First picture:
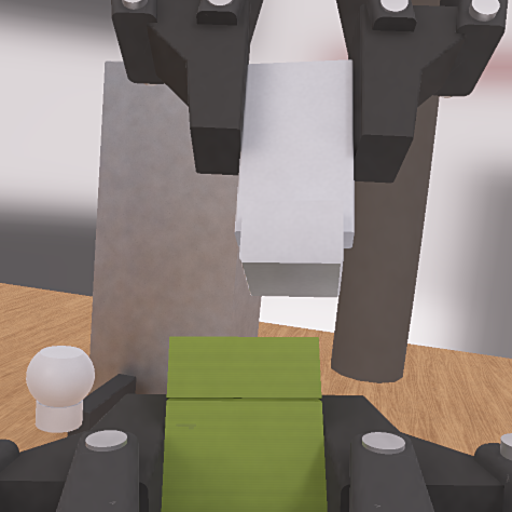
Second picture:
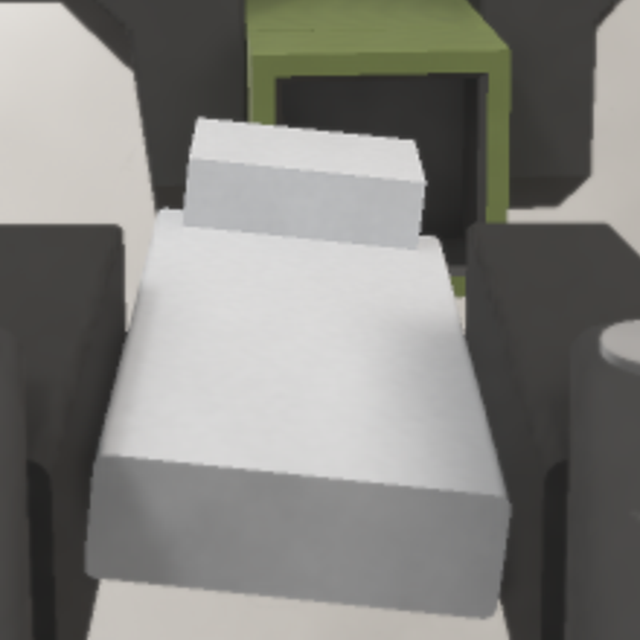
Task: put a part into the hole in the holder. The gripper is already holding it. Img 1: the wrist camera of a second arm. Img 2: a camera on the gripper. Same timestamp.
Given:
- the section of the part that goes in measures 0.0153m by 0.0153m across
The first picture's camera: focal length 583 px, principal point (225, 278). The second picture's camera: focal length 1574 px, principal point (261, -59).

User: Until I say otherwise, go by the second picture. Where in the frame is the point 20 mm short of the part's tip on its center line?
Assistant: (295, 345)
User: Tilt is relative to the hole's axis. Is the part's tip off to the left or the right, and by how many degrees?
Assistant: The right, 4°
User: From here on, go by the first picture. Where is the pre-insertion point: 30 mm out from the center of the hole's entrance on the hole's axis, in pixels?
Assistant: (243, 182)
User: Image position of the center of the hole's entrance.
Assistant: (243, 355)
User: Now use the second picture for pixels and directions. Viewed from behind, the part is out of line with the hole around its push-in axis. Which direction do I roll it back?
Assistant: Counterclockwise
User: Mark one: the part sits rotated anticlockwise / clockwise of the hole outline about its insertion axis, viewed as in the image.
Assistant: clockwise
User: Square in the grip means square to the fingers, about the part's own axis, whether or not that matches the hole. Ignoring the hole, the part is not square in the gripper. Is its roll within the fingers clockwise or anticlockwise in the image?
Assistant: Clockwise
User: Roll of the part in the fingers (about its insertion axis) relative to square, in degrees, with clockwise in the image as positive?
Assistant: 6°
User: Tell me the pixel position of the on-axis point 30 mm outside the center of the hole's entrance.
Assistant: (442, 329)
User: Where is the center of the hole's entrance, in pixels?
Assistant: (381, 177)
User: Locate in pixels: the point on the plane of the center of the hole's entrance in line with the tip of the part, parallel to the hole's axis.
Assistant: (284, 178)
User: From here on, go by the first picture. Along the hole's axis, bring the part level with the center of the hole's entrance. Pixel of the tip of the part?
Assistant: (294, 354)
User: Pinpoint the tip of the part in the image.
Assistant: (292, 281)
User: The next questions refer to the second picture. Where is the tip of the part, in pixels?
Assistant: (294, 229)
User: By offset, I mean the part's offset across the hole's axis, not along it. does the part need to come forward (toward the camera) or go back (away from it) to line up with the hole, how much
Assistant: back, 2 mm
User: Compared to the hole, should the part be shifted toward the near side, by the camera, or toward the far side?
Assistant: Toward the far side, 2 mm.
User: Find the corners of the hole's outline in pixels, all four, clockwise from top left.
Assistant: (283, 84), (480, 80), (477, 268), (284, 273)
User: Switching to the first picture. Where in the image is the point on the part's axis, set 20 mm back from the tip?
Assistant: (296, 172)
